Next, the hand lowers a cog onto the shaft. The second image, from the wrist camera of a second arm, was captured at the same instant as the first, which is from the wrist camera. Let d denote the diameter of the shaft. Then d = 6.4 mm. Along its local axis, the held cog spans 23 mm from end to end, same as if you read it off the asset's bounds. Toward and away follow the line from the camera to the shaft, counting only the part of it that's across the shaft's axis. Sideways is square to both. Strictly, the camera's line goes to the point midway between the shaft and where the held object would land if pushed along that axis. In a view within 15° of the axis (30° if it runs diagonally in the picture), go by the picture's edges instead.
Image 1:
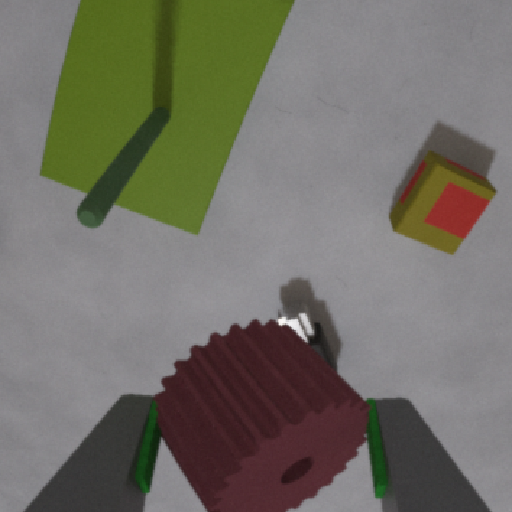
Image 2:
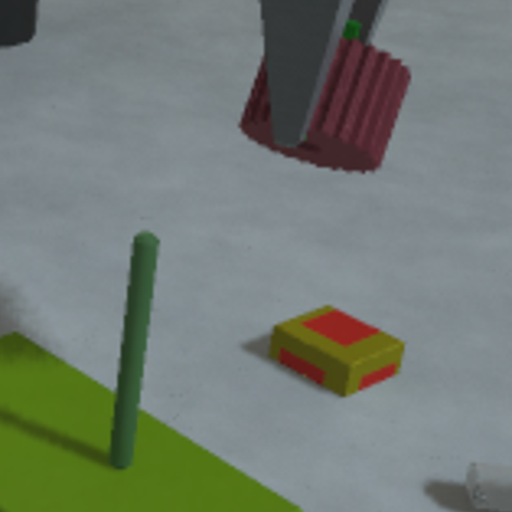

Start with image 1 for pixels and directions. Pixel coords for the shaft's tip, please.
(87, 218)
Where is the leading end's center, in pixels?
(231, 386)
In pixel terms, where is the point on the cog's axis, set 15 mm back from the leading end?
(271, 438)
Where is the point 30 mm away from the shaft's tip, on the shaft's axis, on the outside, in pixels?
(29, 309)
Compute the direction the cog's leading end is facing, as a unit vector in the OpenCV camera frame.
[-0.59, -0.42, 0.69]
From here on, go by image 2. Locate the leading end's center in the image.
(308, 146)
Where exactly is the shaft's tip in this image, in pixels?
(146, 234)
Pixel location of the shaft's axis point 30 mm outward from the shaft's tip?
(160, 118)
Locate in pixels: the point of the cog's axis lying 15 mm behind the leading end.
(327, 90)
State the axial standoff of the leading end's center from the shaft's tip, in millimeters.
19.3
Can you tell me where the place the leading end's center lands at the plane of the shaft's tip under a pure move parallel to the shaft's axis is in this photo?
(295, 218)
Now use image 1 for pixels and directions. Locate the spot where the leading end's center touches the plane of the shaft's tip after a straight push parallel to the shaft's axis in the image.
(239, 324)
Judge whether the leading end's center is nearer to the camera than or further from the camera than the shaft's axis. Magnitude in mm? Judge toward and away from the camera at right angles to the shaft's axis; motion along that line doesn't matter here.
13.6 mm further
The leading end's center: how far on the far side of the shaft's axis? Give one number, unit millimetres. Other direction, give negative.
13.6
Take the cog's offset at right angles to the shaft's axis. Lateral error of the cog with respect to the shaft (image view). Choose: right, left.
Right
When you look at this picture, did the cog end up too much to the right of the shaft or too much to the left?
right
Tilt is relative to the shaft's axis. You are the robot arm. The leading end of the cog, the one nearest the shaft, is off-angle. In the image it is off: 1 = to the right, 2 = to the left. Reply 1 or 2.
2
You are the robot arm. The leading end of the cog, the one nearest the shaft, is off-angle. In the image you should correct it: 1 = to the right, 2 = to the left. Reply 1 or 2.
1
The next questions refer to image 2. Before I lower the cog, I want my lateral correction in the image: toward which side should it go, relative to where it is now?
The left.
